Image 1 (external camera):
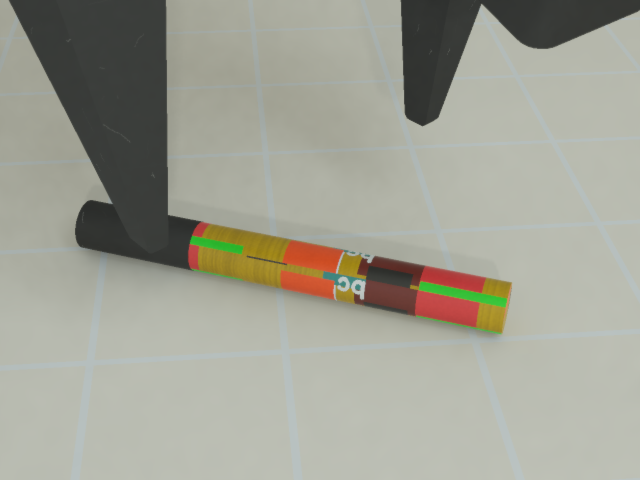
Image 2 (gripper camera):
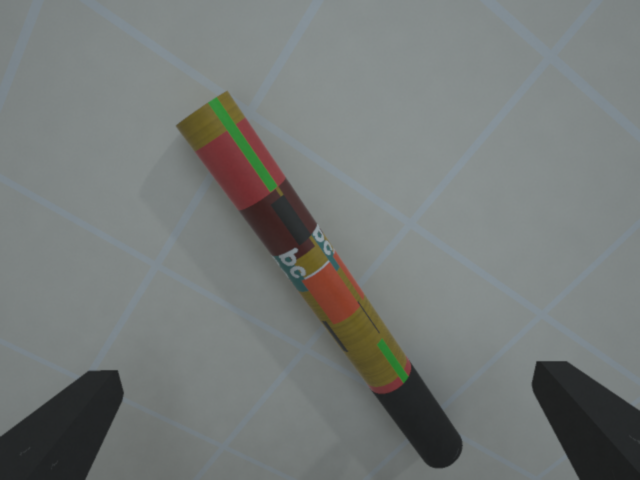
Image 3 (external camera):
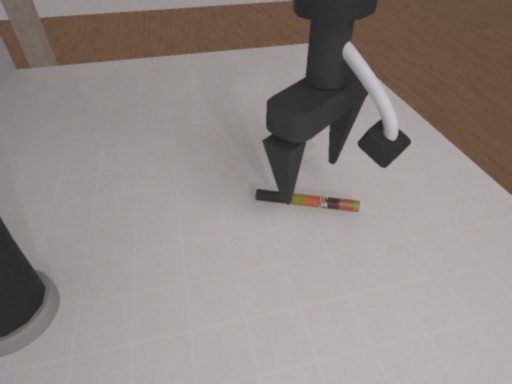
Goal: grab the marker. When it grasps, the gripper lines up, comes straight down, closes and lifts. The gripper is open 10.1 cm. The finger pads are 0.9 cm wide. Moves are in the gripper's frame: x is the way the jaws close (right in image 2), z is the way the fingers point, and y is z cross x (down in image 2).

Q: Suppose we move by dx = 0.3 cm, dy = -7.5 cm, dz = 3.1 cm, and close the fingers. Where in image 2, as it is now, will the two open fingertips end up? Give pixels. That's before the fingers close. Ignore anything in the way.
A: [124, 47] and [542, 36]

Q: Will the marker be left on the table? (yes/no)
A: yes

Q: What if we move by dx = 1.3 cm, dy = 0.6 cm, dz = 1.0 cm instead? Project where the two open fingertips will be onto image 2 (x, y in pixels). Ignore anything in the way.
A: [187, 373] and [561, 365]

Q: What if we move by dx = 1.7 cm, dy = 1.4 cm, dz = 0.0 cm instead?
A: [199, 423] and [592, 415]

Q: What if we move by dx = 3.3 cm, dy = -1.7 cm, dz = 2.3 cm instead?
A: [261, 273] and [626, 264]
